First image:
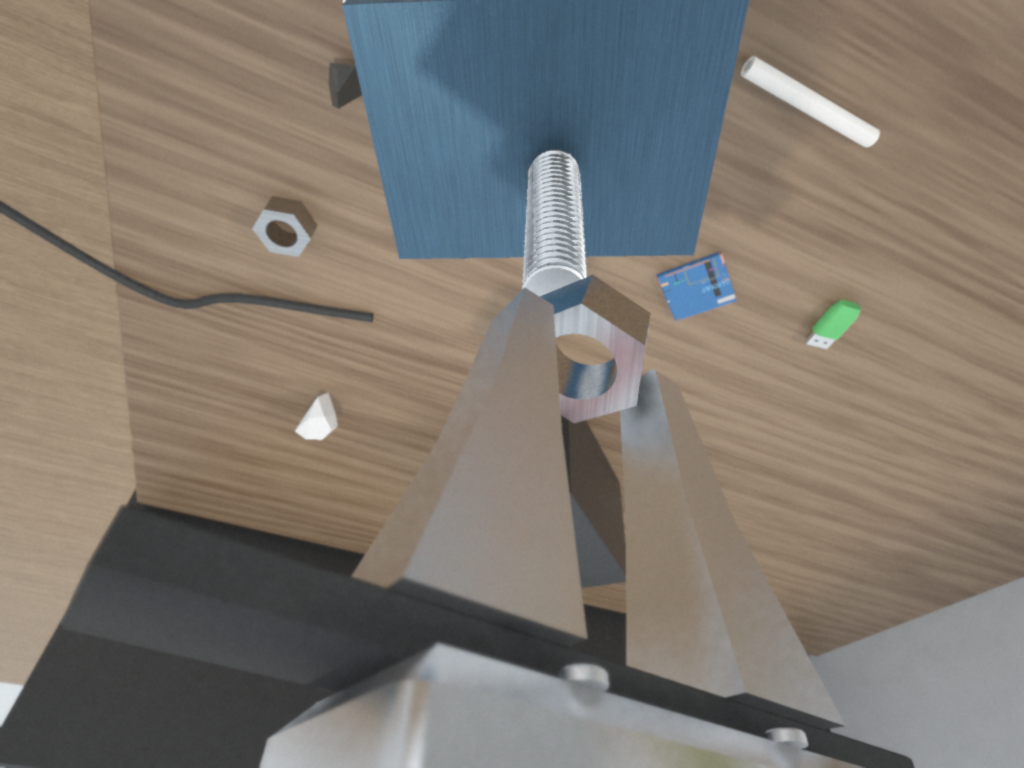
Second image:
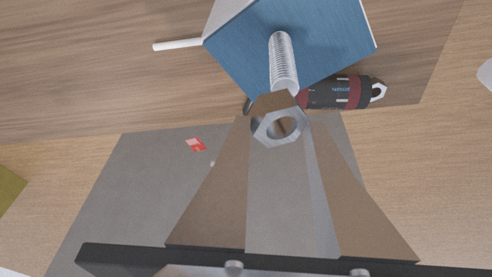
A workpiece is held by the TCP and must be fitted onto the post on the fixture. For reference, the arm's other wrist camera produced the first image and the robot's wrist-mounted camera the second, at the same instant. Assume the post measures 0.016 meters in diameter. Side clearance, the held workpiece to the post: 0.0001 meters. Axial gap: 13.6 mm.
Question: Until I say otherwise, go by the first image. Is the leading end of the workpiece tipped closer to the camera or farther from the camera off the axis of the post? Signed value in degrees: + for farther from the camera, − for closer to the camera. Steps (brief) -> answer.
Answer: Leading end at [588, 334]
10 mm back along its center line: [580, 358]
If it were straight, that would be at [590, 366]
The difference has a component of 6.9 px closer to the camera
At about 3.34 px/mm, that's 6.9 / 3.34 = 2.1 mm
Its tail end leans asin(2.1 / 10) = 12° that way, so its leading end points farther from the camera
Answer: 12
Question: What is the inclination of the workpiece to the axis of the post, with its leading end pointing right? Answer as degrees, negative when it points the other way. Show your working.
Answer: Leading end at [588, 334]
10 mm back along its center line: [580, 358]
If it were straight, that would be at [590, 366]
The difference has a component of 9.9 px left
At about 4.77 px/mm, that's 9.9 / 4.77 = 2.1 mm
Its tail end leans asin(2.1 / 10) = 12° that way, so its leading end points right
Answer: 12
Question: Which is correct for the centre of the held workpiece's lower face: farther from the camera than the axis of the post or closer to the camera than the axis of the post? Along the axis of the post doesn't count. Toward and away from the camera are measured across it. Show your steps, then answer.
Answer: The first image: leading end at [588, 334], post at [555, 292]
The second image: leading end at [273, 110], post at [284, 90]
Let g be the gap along the axis, d the offset away from the first image's camera, and s the offset to the right in the first image
s ≈ 7.4 mm
In the first image it looks 9.4 mm out along the axis: 0.62 g + 0.78 d - 0.03 s = 9.4
In the second image it looks 9.6 mm out along the axis: 0.59 g - 0.72 d + 0.37 s = 9.6
Solving: g = 13.5 mm, d = 1.6 mm
Answer: Farther
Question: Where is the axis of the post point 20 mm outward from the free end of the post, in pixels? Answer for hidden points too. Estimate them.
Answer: [555, 351]
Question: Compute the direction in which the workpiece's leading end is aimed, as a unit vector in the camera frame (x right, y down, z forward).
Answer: [0.27, -0.57, 0.78]
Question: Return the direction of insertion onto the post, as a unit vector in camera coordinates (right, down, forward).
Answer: [0.05, -0.73, 0.68]
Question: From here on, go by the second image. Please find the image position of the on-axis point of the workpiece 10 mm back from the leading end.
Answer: [279, 123]
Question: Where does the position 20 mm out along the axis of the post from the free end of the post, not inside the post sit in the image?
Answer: [287, 113]
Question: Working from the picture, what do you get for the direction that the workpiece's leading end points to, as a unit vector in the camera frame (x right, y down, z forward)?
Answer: [-0.25, -0.73, 0.64]
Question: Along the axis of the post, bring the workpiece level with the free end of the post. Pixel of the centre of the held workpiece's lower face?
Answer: [272, 94]
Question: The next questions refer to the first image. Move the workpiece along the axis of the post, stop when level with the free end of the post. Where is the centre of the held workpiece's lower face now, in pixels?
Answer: [586, 296]
